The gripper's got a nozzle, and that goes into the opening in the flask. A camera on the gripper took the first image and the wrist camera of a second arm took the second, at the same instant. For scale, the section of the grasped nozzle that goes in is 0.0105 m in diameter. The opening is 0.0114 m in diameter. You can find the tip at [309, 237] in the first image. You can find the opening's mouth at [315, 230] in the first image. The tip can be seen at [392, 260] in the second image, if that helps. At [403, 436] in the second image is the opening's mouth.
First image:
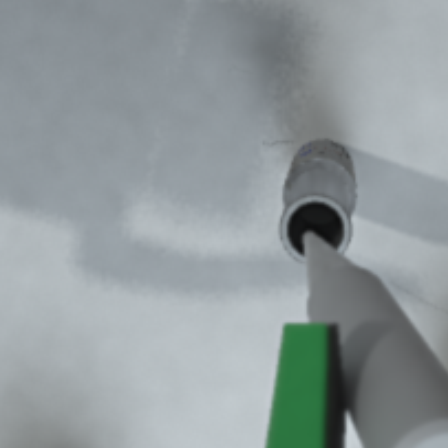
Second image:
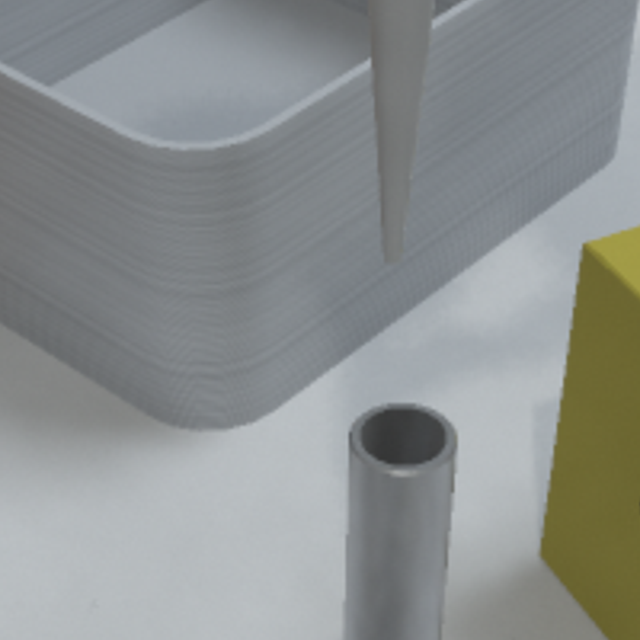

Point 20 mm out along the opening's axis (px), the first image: [313, 245]
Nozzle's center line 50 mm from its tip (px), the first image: [346, 303]
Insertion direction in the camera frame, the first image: [-0.05, -0.29, 0.96]
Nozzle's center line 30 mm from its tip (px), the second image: [401, 14]
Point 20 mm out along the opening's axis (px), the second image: [409, 315]
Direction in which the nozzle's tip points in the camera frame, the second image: [0.03, 0.78, 0.62]
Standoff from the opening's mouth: 29 mm
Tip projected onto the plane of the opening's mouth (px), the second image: [384, 443]
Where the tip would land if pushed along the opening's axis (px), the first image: [312, 215]

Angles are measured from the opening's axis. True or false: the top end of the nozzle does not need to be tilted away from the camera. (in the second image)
True

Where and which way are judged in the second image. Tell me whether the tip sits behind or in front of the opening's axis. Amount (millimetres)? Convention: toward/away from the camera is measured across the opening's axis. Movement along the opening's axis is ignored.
In front, 2 mm

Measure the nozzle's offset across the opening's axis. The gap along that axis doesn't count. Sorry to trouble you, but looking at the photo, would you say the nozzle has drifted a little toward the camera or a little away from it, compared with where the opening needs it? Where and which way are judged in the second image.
toward

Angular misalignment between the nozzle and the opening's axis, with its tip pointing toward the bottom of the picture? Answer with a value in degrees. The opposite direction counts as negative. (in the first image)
-2.3

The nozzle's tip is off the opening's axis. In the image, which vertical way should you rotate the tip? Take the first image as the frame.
Down
